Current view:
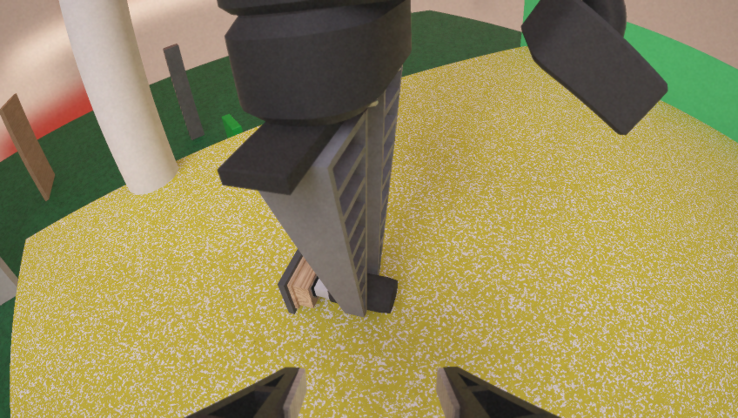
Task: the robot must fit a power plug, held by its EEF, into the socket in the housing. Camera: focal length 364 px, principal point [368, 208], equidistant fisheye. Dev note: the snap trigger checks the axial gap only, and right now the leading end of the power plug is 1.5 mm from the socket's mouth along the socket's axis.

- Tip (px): [321, 281]
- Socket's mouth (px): [319, 281]
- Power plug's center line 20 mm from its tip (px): [352, 288]
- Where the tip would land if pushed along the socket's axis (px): [319, 281]
